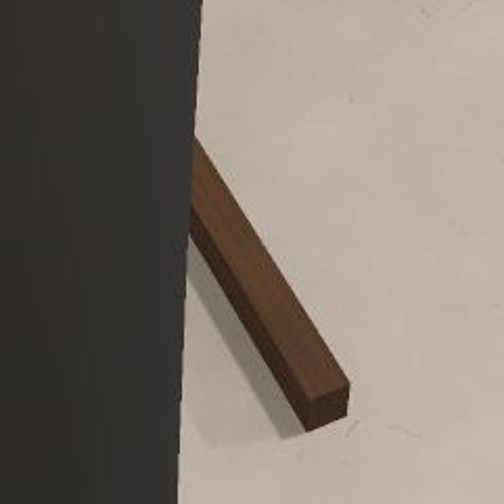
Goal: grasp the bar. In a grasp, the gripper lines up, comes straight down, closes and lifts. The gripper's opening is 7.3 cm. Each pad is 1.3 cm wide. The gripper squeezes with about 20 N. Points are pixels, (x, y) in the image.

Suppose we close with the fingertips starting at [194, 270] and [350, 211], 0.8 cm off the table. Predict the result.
It's held firmly, and lifts cleanly.
